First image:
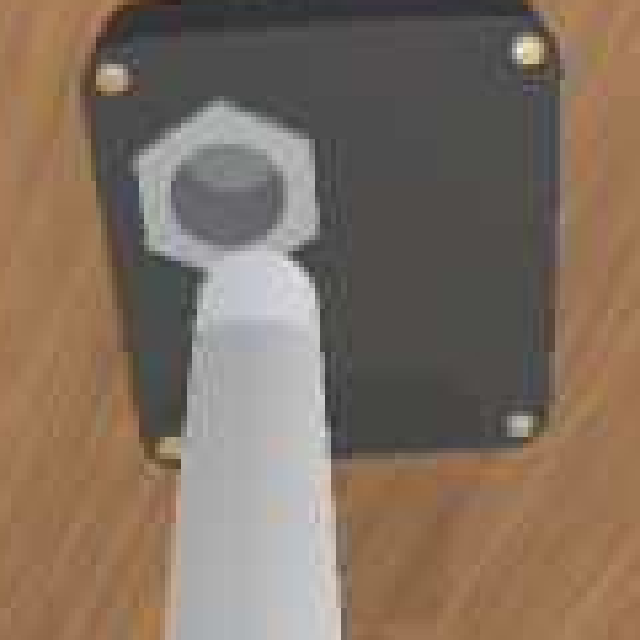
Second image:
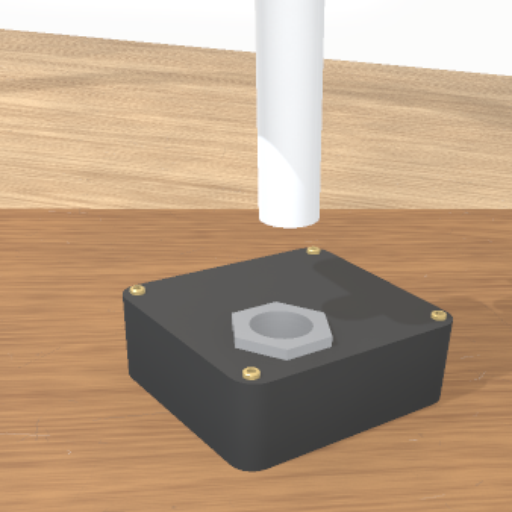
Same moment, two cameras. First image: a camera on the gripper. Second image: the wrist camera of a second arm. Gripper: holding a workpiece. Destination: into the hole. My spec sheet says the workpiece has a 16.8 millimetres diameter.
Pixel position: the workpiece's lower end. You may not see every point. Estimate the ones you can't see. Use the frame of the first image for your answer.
(257, 304)
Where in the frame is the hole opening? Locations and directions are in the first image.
(227, 196)
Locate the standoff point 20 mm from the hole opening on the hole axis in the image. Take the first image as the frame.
(223, 248)
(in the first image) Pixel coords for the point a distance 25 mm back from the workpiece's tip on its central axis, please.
(256, 389)
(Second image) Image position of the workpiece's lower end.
(289, 217)
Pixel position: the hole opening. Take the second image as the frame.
(281, 324)
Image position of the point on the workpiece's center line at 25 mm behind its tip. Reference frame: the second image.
(289, 122)
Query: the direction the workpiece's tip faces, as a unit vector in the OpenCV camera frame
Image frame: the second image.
[-0.02, 0.81, 0.58]
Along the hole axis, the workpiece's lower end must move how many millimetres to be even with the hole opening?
29.6 mm
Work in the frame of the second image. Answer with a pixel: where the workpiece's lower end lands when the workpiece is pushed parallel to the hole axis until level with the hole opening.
(285, 315)
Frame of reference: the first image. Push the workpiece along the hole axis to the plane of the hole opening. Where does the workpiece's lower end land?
(259, 220)
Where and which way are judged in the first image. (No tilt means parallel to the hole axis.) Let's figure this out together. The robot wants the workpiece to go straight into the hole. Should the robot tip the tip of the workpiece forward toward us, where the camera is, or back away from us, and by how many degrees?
Forward toward us, 2.4 degrees.
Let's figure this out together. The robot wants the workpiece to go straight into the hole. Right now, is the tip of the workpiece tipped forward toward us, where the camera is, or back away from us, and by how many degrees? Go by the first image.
Back away from us, 2.4 degrees.
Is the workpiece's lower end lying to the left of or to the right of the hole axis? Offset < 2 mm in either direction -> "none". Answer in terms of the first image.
Right
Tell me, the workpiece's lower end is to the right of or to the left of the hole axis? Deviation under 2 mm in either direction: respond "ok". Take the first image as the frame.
Right
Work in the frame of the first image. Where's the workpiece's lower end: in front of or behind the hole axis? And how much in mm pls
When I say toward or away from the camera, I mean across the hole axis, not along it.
4.0 mm behind
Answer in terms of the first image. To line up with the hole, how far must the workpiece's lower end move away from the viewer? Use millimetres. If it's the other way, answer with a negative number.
-4.0
